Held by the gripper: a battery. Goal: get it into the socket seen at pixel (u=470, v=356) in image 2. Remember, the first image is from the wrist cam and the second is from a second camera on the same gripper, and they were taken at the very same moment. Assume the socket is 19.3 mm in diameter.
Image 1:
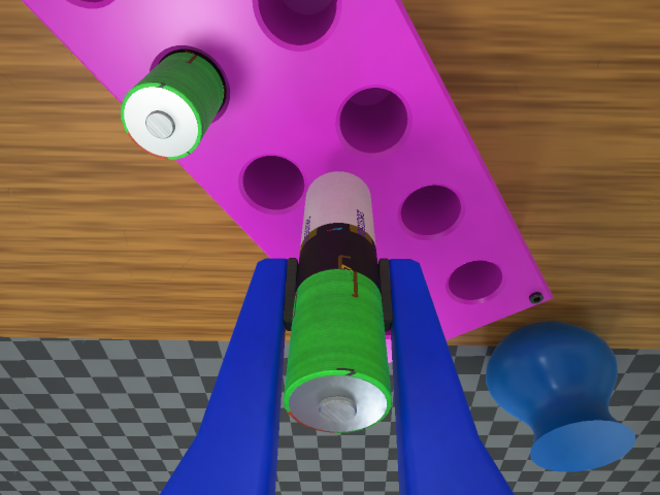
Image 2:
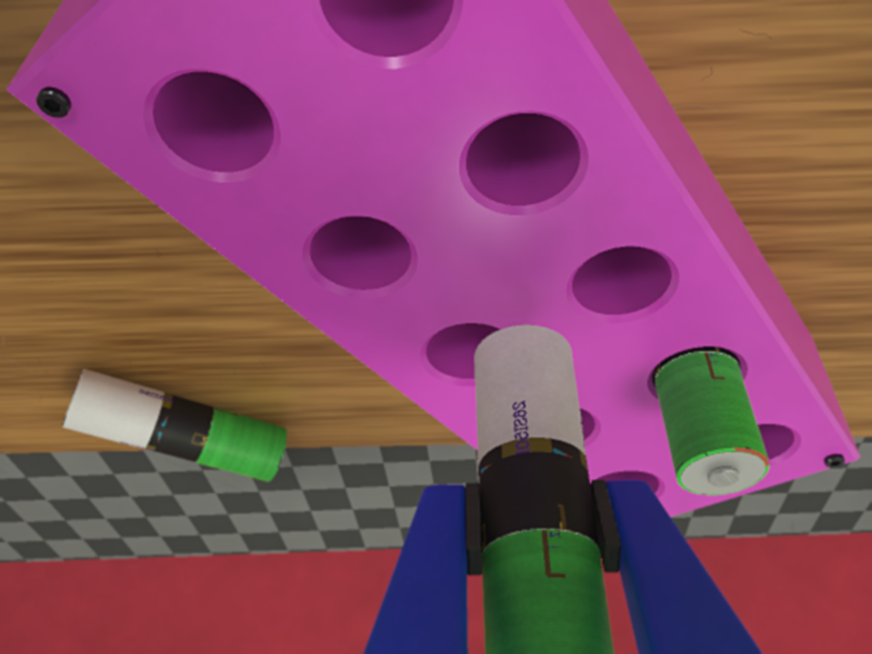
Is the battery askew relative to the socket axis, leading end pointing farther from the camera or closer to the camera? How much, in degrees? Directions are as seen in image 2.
0 degrees
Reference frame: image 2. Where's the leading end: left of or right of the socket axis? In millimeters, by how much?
right, 11 mm
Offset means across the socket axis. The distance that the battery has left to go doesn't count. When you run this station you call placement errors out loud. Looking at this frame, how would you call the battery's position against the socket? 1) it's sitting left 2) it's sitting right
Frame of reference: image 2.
2
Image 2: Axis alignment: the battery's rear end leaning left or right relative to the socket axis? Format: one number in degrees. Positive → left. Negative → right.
0
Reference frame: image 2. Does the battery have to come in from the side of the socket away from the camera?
No
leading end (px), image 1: (338, 199)
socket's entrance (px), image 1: (373, 123)
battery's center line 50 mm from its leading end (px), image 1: (337, 336)
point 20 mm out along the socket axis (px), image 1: (378, 155)
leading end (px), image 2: (522, 355)
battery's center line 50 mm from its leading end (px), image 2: (545, 618)
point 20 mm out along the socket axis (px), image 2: (472, 434)
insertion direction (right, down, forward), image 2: [0.00, -0.75, 0.66]
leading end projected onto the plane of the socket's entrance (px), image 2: (518, 302)
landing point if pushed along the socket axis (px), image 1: (338, 175)
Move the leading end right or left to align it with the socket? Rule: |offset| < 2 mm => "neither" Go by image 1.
right
